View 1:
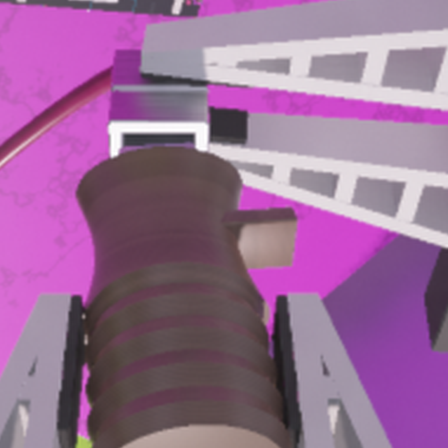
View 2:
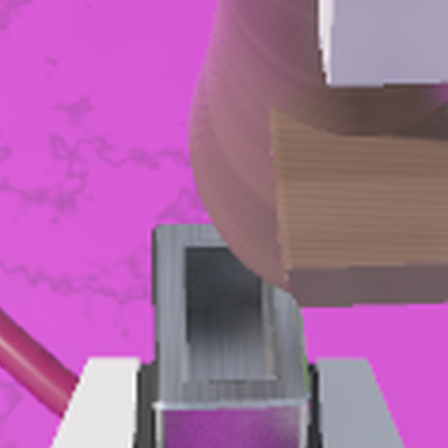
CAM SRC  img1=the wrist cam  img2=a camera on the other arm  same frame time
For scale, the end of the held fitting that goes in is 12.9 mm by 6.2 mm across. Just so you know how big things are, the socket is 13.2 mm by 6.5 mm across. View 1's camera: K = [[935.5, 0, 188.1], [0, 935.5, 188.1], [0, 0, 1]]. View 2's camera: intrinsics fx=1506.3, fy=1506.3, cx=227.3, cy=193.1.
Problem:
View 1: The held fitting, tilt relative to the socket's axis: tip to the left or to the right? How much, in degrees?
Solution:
Left, 5.2°

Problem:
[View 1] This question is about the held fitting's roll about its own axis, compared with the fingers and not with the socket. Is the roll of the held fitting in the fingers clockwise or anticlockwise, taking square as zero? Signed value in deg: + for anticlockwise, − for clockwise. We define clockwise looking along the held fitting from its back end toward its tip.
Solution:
0.0

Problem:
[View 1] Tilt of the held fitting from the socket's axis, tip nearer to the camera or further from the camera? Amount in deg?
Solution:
Further, 0.6°

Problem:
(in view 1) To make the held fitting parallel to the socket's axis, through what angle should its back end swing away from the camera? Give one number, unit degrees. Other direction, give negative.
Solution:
0.6

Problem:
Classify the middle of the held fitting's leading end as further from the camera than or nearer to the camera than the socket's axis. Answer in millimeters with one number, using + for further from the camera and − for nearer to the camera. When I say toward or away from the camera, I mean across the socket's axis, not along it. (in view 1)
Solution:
-6.9

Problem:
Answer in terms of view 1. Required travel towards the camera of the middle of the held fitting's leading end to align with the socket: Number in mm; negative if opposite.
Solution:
-6.9

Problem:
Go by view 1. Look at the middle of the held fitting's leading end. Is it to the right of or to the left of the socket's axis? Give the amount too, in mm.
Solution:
Left, 0.4 mm
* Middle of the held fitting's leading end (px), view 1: (156, 158)
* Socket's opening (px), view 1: (158, 147)
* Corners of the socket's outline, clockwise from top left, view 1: (122, 133), (195, 133), (194, 160), (123, 160)
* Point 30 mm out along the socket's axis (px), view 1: (155, 269)
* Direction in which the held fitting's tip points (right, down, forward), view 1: [-0.10, -0.68, 0.73]
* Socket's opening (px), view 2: (227, 307)
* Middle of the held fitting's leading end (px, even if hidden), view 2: (321, 210)
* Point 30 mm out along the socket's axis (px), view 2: (229, 17)
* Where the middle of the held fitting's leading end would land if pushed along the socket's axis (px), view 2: (314, 302)
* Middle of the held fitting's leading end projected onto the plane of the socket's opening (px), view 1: (157, 117)
